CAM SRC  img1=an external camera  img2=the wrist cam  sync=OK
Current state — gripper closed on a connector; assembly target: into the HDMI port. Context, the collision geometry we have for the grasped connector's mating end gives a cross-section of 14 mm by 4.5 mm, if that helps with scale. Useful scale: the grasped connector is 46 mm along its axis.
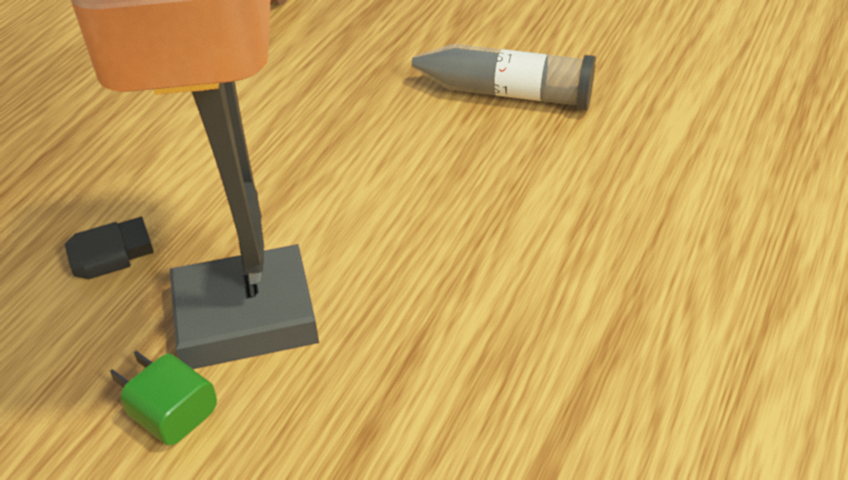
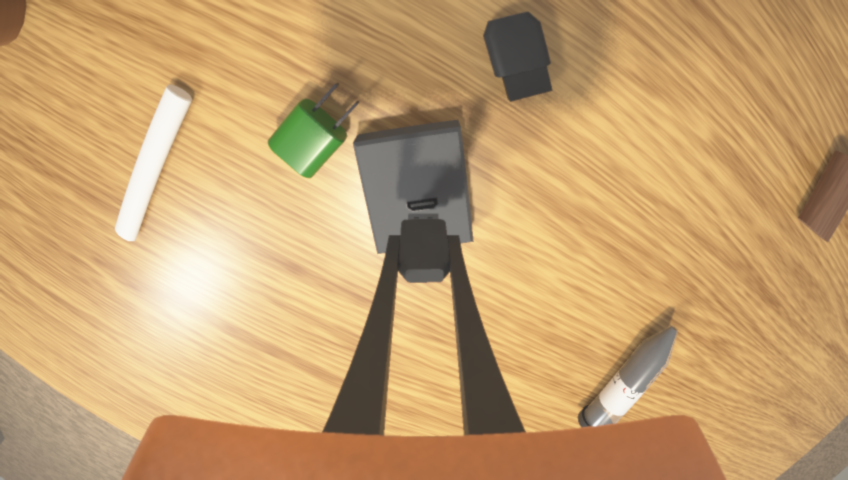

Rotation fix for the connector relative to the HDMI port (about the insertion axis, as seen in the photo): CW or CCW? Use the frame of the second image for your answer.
CCW
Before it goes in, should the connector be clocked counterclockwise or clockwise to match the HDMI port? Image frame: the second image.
counterclockwise
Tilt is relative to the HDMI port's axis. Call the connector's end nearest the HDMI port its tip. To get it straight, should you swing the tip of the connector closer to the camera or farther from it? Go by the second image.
farther
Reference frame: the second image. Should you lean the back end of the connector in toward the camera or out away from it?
toward
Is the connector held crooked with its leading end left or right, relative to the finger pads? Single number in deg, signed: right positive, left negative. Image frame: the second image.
-0.7
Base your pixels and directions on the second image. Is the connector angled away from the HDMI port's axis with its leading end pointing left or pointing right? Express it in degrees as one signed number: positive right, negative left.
-0.5
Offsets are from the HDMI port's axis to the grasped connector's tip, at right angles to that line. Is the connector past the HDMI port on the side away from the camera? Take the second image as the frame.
Yes
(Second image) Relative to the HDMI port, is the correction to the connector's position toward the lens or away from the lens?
Toward the lens
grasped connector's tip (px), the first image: [255, 272]
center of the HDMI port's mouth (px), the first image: [250, 285]
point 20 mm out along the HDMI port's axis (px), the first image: [243, 253]
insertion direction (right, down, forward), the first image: [0.03, 0.72, 0.69]
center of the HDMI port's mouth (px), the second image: [422, 204]
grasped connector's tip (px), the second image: [423, 217]
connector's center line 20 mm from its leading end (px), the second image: [423, 240]
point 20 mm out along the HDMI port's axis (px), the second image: [422, 223]
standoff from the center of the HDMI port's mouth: 7.2 mm
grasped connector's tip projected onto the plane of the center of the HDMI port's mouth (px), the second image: [423, 211]
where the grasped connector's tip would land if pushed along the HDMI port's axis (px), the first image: [258, 284]
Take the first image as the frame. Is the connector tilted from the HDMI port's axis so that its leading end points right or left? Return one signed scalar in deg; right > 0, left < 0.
-3.2
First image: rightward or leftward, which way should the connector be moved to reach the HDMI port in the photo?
leftward
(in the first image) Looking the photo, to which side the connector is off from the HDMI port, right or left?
Right
